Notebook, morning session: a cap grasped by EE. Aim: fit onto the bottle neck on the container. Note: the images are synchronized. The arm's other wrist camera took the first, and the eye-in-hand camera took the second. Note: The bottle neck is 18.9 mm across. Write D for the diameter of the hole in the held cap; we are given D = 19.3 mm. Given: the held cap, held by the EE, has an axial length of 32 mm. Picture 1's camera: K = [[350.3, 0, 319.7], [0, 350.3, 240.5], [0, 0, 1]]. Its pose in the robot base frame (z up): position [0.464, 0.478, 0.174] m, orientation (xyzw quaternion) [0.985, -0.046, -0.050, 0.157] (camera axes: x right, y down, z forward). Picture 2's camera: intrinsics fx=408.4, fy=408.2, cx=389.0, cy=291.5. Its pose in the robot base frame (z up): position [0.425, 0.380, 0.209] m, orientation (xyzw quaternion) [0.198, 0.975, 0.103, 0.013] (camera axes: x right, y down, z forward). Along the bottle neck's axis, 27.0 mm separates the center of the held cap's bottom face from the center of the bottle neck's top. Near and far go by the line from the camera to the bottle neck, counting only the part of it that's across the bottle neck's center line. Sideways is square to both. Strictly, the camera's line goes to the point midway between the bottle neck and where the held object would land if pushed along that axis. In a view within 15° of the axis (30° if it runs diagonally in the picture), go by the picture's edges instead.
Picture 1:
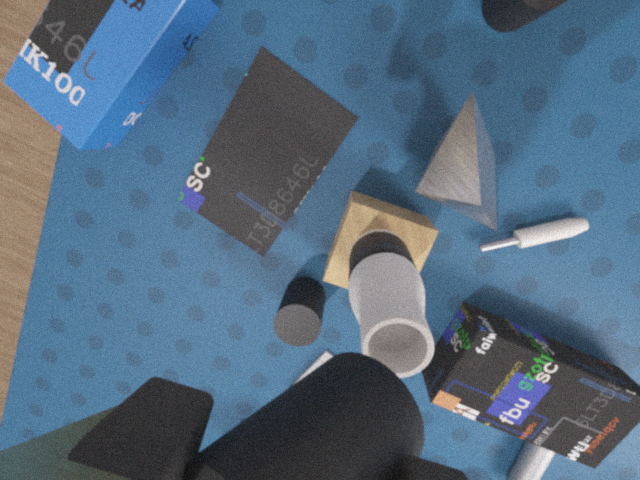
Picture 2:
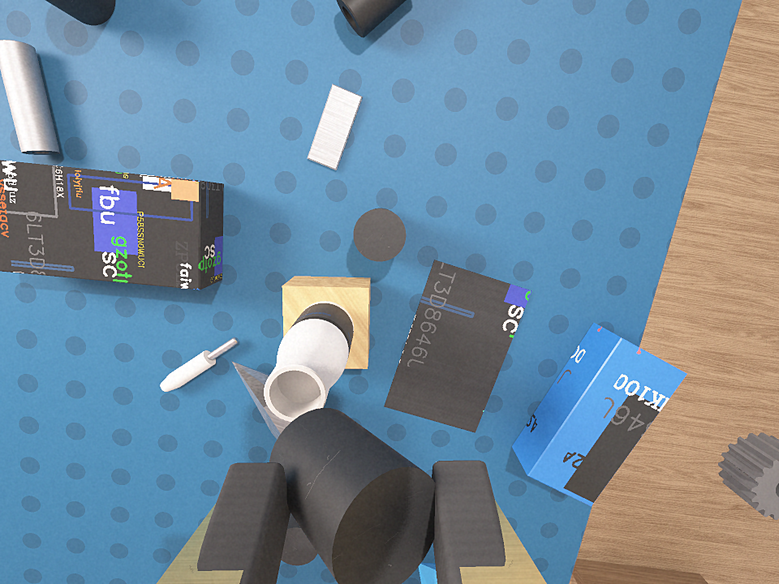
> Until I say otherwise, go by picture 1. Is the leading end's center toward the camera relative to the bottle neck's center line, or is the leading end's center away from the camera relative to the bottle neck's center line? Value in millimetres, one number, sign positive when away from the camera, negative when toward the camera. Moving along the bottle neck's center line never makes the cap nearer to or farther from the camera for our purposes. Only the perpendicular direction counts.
-6.7

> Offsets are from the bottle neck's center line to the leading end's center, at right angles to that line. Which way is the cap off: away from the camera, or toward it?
toward

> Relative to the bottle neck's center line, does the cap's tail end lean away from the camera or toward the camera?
toward

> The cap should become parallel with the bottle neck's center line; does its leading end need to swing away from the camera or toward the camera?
toward

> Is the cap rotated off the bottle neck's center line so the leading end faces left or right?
right

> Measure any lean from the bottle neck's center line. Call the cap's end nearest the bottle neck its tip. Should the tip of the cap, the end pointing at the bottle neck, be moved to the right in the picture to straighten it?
No

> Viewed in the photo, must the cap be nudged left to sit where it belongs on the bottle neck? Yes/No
No

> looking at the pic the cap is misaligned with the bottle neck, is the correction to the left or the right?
to the right

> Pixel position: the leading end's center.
(366, 409)

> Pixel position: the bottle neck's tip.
(397, 349)

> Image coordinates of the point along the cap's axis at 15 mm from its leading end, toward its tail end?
(316, 462)

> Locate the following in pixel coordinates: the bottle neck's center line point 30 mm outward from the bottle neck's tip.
(417, 449)

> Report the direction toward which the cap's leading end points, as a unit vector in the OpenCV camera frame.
[0.61, -0.17, 0.77]

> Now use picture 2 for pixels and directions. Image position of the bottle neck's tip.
(295, 394)

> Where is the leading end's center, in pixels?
(315, 454)

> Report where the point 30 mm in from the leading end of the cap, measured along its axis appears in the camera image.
(385, 525)

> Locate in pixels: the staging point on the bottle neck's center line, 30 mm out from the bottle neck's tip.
(267, 453)

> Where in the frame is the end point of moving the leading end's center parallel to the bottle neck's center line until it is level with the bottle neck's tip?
(330, 401)

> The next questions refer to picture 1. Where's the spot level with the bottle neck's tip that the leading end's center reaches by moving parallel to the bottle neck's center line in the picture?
(362, 329)
